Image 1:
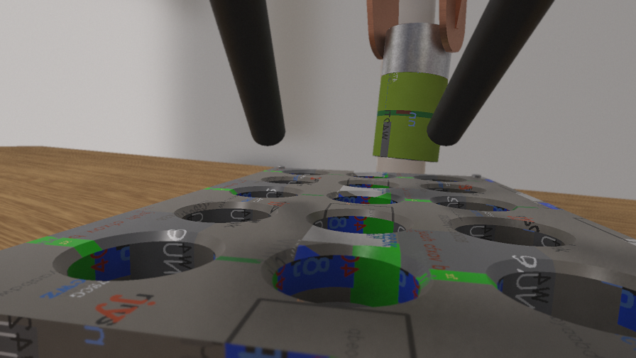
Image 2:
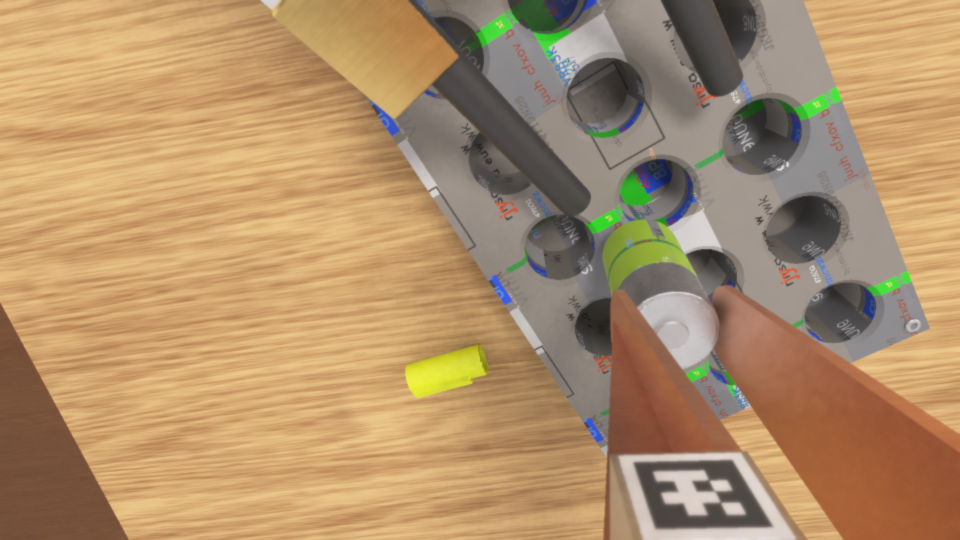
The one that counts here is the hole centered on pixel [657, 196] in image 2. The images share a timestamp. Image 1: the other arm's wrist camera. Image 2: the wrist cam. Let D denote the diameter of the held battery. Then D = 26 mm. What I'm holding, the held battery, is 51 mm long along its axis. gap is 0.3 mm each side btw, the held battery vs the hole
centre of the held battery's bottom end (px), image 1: (404, 159)
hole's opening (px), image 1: (365, 196)
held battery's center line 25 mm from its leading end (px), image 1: (411, 97)
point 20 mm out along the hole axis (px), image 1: (367, 145)
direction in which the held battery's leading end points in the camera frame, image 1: [-0.10, 0.99, 0.08]
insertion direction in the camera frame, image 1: [-0.03, 0.99, 0.12]
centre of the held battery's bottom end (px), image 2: (640, 253)
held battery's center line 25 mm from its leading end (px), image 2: (653, 288)
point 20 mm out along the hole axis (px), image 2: (671, 213)
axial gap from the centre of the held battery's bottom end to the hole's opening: 14.6 mm
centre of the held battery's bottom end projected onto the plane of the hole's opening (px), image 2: (632, 239)
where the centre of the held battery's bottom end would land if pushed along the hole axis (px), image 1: (402, 194)
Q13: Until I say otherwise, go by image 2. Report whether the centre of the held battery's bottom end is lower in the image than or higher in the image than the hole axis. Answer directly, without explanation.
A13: lower
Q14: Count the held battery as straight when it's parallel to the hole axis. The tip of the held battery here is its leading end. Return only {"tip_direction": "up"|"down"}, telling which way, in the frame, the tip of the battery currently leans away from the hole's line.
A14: {"tip_direction": "up"}
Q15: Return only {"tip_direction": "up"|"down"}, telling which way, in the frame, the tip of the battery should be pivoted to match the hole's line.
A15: {"tip_direction": "down"}
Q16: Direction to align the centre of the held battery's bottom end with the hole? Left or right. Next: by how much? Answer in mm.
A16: 7.4 mm right
